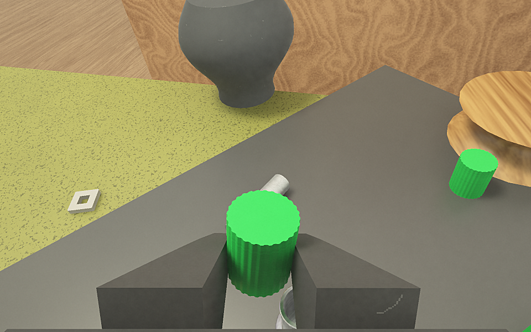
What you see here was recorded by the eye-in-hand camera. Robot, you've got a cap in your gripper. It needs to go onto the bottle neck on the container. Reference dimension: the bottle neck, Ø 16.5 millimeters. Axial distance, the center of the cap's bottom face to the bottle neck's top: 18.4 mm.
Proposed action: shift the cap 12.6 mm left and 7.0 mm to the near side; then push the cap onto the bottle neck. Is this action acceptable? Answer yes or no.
No. That move goes the wrong way. Tilt the cap's top 11° left and 5° to the near side, pivoting on its lower end. Move the cap 12.6 mm right and 7.0 mm to the near side. Then slide it straight on.
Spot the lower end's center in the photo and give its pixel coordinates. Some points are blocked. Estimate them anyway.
(258, 267)
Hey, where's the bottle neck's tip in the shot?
(302, 305)
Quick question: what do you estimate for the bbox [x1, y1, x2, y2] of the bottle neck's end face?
[279, 283, 325, 329]
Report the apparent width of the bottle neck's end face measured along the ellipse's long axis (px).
47
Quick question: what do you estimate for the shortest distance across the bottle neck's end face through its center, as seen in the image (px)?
46
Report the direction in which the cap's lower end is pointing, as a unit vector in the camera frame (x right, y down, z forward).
[-0.06, 0.77, 0.63]
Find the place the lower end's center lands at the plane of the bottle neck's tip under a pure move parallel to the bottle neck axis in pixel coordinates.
(264, 292)
